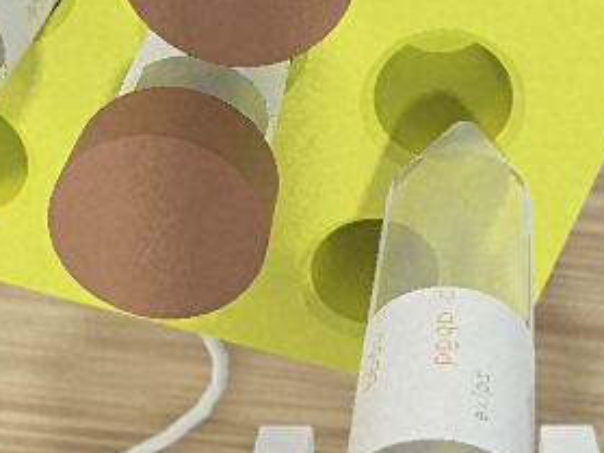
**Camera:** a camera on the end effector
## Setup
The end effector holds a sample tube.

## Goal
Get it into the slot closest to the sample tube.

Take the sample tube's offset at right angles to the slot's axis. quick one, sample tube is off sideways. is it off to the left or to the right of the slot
to the right
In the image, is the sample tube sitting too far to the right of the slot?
Yes
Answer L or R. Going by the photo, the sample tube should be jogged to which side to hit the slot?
L
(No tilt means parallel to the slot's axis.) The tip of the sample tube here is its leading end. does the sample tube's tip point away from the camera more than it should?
no
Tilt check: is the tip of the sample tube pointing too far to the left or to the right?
right
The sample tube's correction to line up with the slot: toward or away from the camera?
Toward
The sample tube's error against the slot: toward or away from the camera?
Away
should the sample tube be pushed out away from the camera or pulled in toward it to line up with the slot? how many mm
pulled in toward the camera, 3.5 mm
